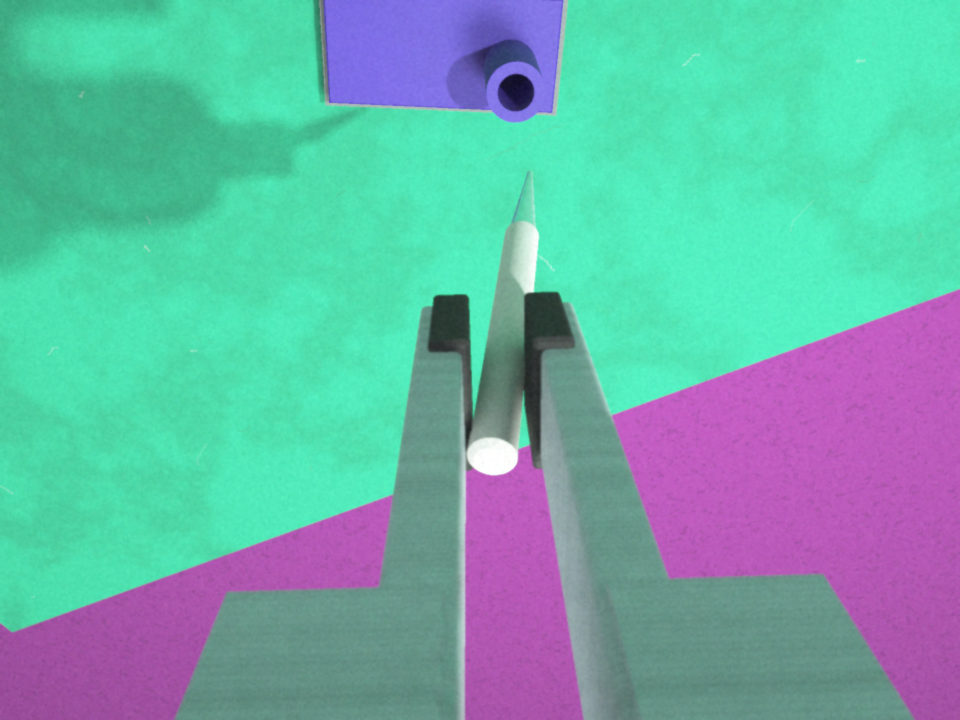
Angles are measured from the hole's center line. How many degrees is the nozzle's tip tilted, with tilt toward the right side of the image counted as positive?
7°
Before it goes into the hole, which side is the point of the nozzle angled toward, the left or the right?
It's angled toward the right.
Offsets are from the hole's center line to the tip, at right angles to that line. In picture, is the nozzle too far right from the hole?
No
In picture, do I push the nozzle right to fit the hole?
Yes
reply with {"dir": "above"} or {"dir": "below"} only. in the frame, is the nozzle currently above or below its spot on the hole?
{"dir": "above"}
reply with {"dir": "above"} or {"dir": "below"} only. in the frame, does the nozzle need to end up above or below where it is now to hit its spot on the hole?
{"dir": "below"}
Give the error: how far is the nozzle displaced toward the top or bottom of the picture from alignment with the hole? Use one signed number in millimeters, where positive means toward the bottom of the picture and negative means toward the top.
-2.4 mm
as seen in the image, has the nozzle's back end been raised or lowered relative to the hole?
it's been lowered.
